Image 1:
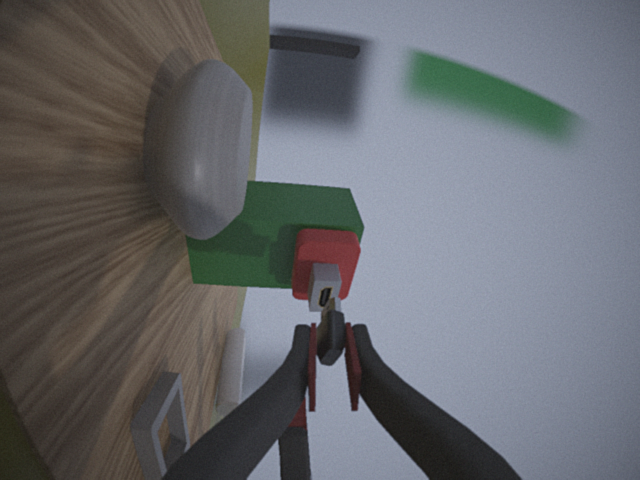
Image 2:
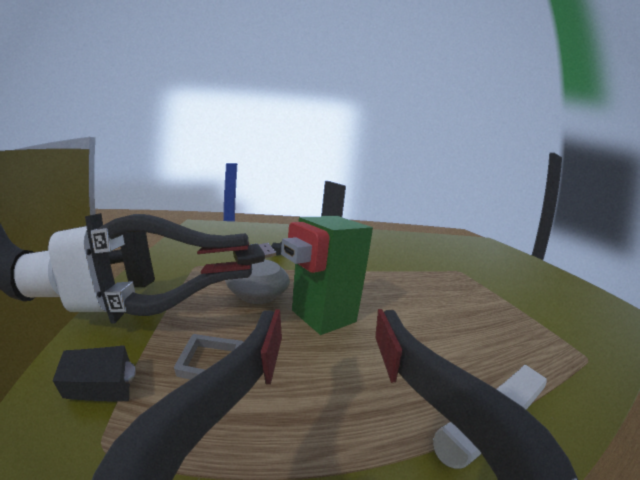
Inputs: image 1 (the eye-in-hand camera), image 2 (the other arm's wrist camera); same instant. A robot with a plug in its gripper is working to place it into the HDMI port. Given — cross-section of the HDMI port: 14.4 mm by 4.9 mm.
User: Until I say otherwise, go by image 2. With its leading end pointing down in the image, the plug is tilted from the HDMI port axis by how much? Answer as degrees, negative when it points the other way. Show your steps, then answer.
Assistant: Leading end at (272, 250)
20 mm back along its center line: (246, 255)
If it were straight, that would be at (246, 252)
The difference has a component of 2.3 px down in the image
At about 1.42 px/mm, that's 2.3 / 1.42 = 1.6 mm
Its rear end leans asin(1.6 / 20) = 5° that way, so its leading end points up in the image
Final answer: -5

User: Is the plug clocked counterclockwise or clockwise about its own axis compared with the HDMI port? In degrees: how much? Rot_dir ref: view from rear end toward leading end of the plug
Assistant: clockwise, 15°

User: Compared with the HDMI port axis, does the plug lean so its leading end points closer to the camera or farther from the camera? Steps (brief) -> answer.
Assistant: Leading end at (272, 250)
20 mm back along its center line: (246, 255)
If it were straight, that would be at (246, 252)
The difference has a component of 0.8 px farther from the camera
At about 0.5 px/mm, that's 0.8 / 0.5 = 1.6 mm
Its rear end leans asin(1.6 / 20) = 5° that way, so its leading end points closer to the camera
Final answer: closer

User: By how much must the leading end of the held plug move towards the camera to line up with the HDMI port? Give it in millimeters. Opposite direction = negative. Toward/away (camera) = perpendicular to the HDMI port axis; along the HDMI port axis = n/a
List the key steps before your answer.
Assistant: Image 2: leading end at (272, 250), HDMI port at (288, 250)
Image 1: leading end at (329, 306), HDMI port at (324, 297)
Let g be the gap along the axis, d the offset away from image 2's camera, and s the offset downward in image 2
s ≈ -2.1 mm
In image 2 it looks 12.3 mm out along the axis: 0.87 g + 0.5 d = 12.3
In image 1 it looks 4.5 mm out along the axis: 0.74 g - 0.66 d + 0.07 s = 4.5
Solving: g = 11.1 mm, d = 5.4 mm
Final answer: +5.4
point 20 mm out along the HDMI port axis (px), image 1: (329, 330)
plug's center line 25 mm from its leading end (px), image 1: (330, 351)
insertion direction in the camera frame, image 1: [-0.10, -0.60, 0.79]
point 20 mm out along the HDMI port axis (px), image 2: (264, 253)
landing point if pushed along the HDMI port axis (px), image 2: (285, 248)
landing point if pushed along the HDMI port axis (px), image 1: (326, 289)

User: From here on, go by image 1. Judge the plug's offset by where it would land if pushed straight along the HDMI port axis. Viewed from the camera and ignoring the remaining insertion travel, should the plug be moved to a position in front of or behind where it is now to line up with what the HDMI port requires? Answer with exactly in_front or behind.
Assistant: behind

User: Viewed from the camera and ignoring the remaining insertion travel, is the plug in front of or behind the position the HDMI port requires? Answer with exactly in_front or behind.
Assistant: in_front
